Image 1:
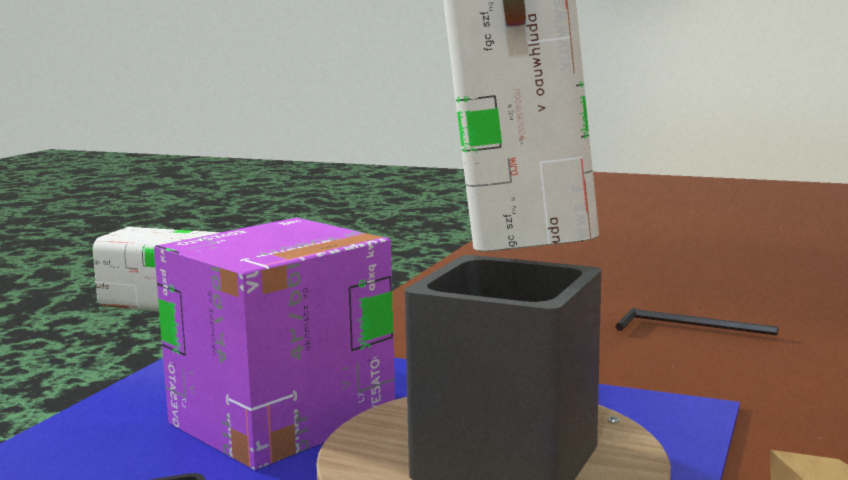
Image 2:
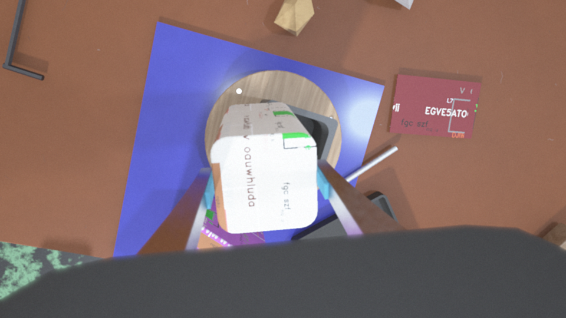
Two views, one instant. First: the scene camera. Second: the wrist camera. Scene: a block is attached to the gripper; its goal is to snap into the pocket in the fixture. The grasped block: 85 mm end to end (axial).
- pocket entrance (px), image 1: (506, 279)
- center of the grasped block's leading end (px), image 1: (535, 235)
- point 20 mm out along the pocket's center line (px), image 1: (506, 218)
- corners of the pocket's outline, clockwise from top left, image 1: (418, 289), (470, 258), (588, 269), (548, 304)
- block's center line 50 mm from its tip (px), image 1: (518, 87)
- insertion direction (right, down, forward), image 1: [0.02, 0.97, 0.23]
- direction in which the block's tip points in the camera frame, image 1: [0.13, 0.98, 0.18]
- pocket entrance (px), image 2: (293, 145)
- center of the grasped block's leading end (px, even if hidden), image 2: (259, 135)
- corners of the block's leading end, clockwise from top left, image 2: (224, 105), (289, 102), (291, 163), (230, 167)
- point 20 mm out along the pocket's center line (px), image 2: (299, 150)
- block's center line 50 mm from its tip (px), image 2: (262, 158)
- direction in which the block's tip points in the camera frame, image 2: [-0.10, -0.30, 0.95]
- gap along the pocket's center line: 9.1 mm
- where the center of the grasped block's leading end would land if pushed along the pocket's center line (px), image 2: (258, 133)
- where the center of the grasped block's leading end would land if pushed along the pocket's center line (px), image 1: (534, 260)
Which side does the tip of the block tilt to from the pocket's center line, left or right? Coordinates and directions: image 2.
right
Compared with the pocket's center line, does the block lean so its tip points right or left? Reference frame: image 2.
right
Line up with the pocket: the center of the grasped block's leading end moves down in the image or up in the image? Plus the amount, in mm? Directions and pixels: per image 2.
down, 8.4 mm
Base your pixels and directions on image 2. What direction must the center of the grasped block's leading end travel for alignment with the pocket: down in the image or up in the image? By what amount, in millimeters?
down, 8.4 mm
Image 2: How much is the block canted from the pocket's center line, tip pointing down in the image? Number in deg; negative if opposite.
-7
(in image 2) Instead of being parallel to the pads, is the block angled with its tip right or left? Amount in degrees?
0°
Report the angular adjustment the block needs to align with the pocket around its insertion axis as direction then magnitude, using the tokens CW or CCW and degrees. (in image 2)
CW 20
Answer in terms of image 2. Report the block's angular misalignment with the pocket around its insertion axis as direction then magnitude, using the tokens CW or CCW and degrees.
CCW 20
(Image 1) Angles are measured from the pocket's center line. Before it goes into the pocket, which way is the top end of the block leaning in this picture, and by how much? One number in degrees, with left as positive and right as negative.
7°
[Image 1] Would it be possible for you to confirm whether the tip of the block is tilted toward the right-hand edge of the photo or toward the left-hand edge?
It is tilted toward the right-hand edge.
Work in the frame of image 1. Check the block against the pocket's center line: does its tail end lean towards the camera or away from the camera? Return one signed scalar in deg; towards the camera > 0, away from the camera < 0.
-2
